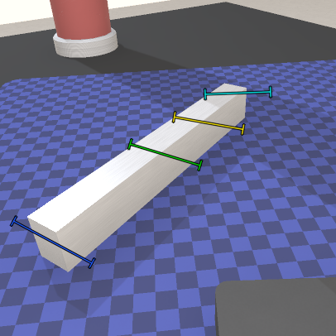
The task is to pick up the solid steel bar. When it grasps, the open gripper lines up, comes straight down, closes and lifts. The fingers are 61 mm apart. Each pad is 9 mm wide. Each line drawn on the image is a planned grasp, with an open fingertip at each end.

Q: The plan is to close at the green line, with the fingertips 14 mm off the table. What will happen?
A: It's held firmly, and lifts cleanly.
